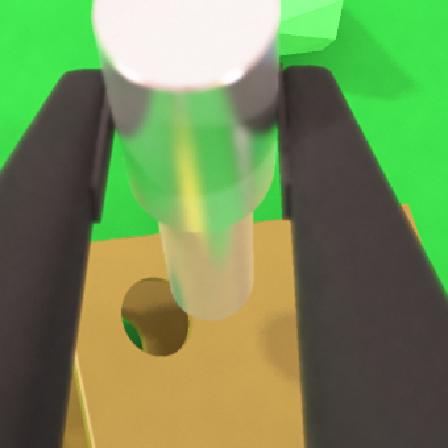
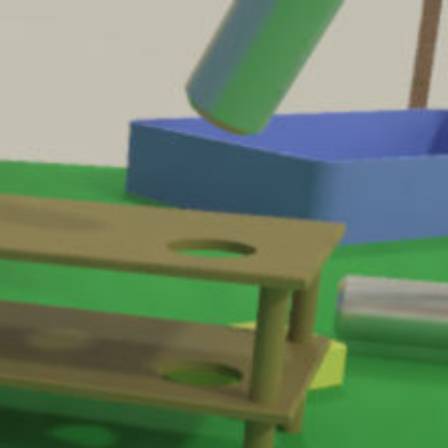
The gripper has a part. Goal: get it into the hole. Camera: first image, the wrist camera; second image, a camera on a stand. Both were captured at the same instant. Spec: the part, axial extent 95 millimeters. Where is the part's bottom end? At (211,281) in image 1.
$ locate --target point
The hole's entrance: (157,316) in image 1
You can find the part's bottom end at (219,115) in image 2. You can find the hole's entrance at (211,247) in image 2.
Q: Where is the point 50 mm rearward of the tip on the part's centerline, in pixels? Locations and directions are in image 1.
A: (201,167)
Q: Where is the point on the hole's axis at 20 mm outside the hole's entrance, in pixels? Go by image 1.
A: (202,284)
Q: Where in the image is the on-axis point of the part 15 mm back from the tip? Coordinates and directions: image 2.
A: (267,34)
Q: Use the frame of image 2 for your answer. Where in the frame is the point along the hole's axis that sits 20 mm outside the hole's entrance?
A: (222,129)
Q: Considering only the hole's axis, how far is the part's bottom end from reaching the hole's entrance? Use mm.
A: 22.2 mm
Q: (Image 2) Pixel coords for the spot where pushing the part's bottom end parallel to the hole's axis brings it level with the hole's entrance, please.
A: (207,247)
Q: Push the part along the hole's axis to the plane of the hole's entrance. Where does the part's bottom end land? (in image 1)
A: (161,317)
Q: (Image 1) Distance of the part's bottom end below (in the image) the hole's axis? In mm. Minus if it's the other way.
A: 0.1
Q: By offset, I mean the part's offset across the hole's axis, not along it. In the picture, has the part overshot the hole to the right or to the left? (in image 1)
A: It has overshot to the right.
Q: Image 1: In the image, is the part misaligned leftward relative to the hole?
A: No
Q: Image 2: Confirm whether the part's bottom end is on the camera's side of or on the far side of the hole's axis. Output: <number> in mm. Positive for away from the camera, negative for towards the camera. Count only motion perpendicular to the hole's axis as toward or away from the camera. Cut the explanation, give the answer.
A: 0.4
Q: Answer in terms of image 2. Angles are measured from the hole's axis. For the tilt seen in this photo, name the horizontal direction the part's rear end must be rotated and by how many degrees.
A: Left, 26°
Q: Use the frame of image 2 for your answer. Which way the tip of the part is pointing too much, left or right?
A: It points too much to the left.
